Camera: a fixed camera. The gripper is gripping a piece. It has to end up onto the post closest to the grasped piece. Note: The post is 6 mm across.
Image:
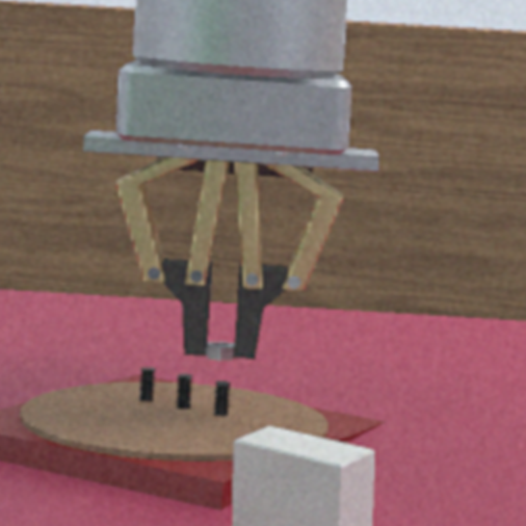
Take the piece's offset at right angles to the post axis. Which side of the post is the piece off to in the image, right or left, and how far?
Left, 1.6 mm
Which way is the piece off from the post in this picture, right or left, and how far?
Left, 1.6 mm
